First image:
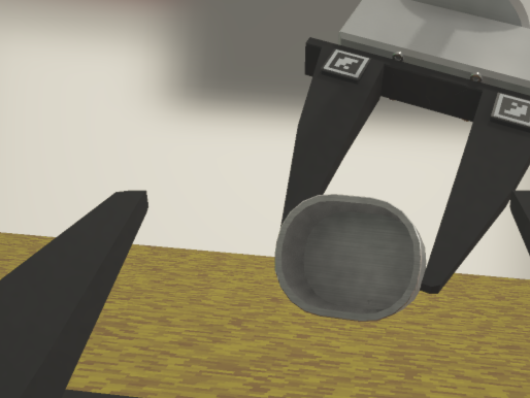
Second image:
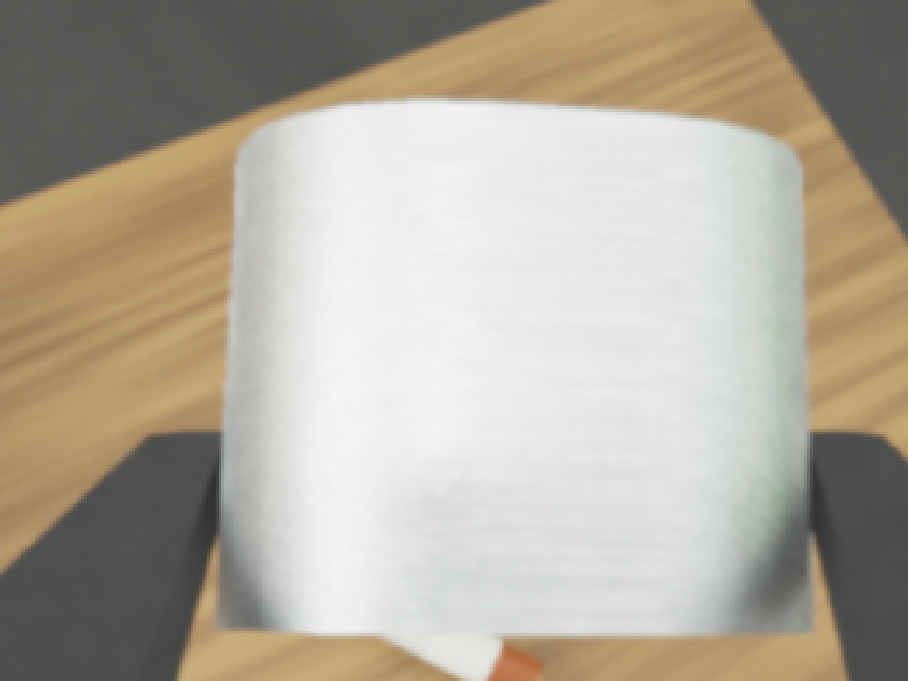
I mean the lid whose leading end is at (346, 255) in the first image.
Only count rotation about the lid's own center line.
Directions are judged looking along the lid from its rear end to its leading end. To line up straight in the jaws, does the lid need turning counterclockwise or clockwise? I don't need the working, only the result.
counterclockwise
